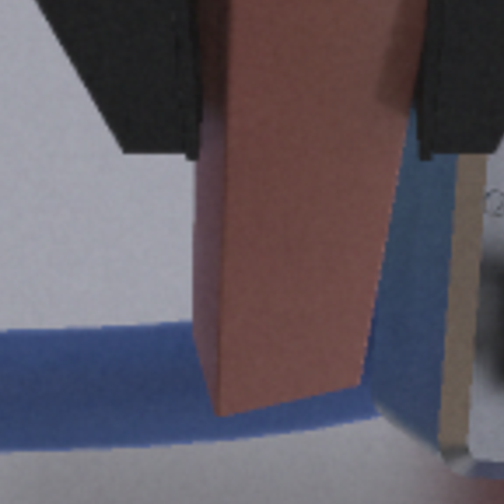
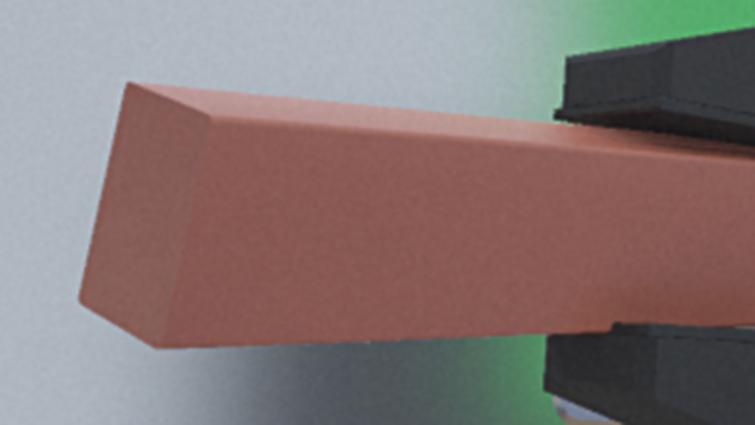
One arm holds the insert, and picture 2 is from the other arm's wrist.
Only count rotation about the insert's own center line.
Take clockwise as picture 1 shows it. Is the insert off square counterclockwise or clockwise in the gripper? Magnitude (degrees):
Counterclockwise, 16°
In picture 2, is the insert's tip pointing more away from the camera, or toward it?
Toward
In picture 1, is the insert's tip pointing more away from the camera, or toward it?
Away
